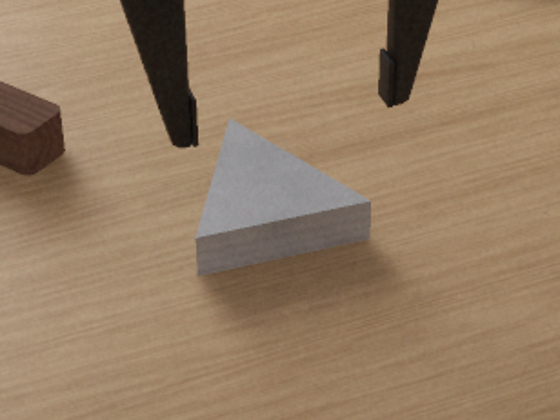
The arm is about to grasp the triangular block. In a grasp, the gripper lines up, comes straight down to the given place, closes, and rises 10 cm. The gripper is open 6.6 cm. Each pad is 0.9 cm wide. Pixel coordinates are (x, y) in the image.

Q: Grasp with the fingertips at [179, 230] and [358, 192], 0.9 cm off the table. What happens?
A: It's held firmly, and lifts cleanly.
